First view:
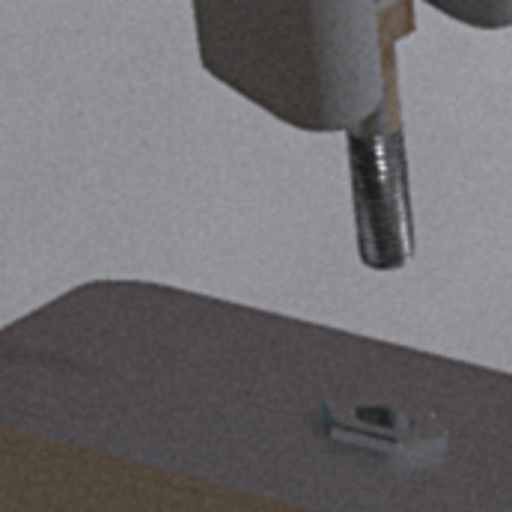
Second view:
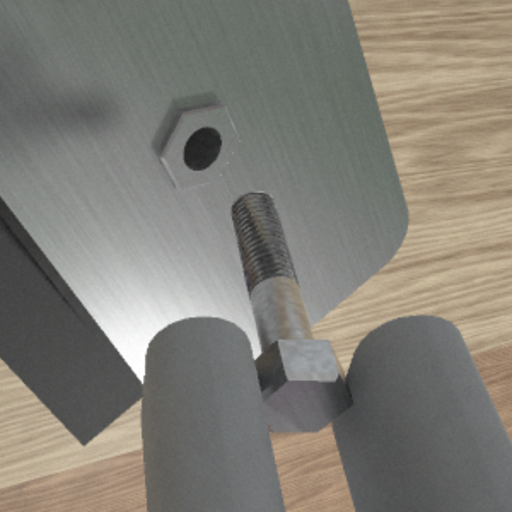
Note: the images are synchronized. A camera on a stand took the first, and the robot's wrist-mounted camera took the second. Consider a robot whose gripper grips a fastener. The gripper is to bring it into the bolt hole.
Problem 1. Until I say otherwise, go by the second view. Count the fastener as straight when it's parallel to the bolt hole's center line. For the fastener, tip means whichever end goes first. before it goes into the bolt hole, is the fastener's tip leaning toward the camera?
no

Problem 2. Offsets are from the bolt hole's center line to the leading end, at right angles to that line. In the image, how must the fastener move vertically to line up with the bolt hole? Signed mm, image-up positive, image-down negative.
+3.1 mm

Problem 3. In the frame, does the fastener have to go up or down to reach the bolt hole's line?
It has to go up in the frame.

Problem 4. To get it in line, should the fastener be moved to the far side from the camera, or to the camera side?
To the far side from the camera, 3.0 mm.

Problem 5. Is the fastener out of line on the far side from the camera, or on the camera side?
On the camera side, 3.0 mm.

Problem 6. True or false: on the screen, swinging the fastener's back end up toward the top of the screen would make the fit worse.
False

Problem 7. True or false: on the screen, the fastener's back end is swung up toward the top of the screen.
False

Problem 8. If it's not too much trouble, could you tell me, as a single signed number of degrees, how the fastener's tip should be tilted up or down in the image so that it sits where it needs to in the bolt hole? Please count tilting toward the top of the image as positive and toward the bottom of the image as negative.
-23°
